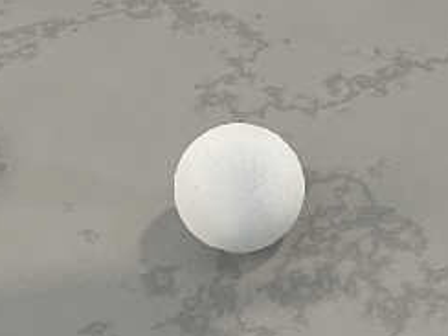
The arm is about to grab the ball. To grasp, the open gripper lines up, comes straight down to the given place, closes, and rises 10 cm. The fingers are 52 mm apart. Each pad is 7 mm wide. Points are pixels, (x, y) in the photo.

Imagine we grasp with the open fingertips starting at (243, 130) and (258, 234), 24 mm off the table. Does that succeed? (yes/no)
yes
